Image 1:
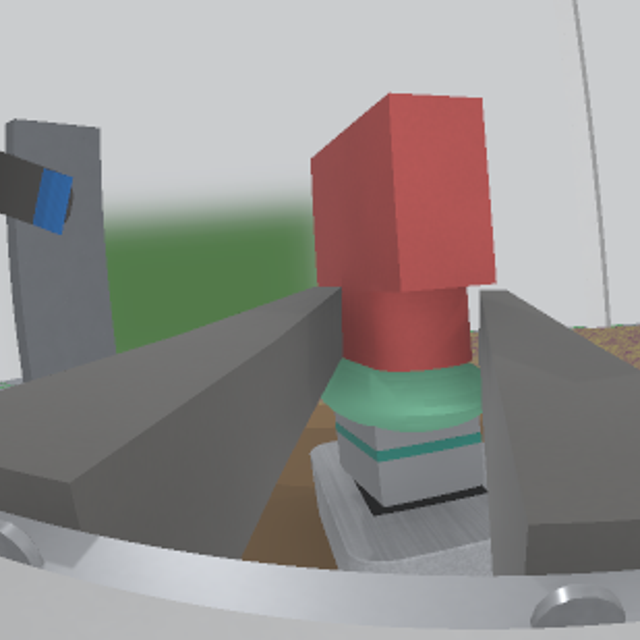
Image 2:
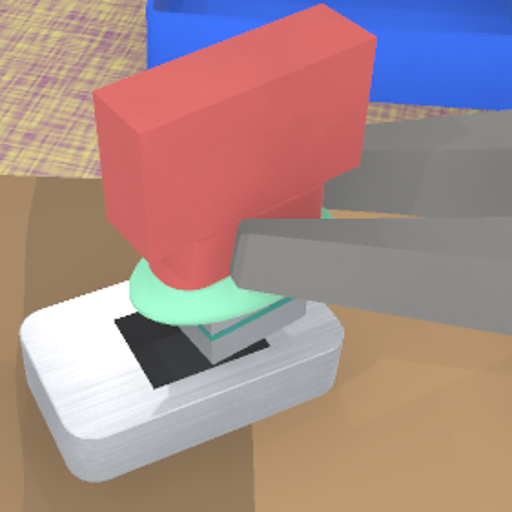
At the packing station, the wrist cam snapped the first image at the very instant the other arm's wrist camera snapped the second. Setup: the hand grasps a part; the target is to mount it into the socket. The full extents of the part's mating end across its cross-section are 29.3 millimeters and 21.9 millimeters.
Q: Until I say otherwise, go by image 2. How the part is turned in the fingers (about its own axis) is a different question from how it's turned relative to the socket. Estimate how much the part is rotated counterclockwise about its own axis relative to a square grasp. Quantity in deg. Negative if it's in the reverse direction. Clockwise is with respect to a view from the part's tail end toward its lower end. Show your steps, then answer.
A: Across its lower end, its midline runs from (189, 339) to (277, 294)
Square in the fingers, that would run from (181, 322) to (287, 310)
So it's rolled about 26° counterclockwise
So: 26
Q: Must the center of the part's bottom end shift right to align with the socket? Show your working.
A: Lower end at (234, 316), socket at (190, 333)
Gap along the axis ≈ 4.8 mm
Pushed straight in, it lands at (233, 328)
Its miss has a component of 42.1 px right
Scale that way ≈ 3.8 px/mm
Offset = 42.1 / 3.8 = 11.1 mm
So: No
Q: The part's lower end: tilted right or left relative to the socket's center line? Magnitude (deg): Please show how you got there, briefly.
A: Lower end at (234, 316)
50 mm back along its center line: (236, 161)
If it were straight, that would be at (248, 162)
The difference has a component of 11.2 px left
At about 4.53 px/mm, that's 11.2 / 4.53 = 2.5 mm
Its tail end leans asin(2.5 / 50) = 3° that way, so its lower end points right
So: Right, 3°
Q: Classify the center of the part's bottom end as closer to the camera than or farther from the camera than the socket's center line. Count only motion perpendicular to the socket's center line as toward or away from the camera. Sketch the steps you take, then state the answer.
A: Image 2: lower end at (234, 316), socket at (190, 333)
Image 1: lower end at (407, 478), socket at (412, 479)
Let g be the gap along the axis, d the offset away from image 2's camera, and s the offset to the right in image 2
s ≈ 11.1 mm
In image 2 it looks 4.8 mm out along the axis: 0.67 g + 0.75 d - 0.03 s = 4.8
In image 1 it looks 0.4 mm out along the axis: 0.93 g - 0.11 d - 0.35 s = 0.4
Solving: g = 4.9 mm, d = 2.5 mm
So: Farther
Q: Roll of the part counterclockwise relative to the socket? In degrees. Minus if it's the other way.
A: 7
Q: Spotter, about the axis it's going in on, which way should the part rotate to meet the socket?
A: Clockwise
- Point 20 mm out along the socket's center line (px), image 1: (403, 399)
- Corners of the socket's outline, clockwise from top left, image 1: (346, 467), (443, 450), (489, 492), (373, 516)
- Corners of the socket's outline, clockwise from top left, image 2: (112, 319), (224, 282), (270, 346), (154, 389)
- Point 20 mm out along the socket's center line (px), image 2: (193, 279)
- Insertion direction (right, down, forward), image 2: [-0.01, 0.68, 0.73]
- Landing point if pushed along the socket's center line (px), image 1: (410, 498)
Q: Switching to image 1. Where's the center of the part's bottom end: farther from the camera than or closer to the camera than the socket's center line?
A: Closer
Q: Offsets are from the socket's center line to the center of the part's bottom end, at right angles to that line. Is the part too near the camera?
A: Yes
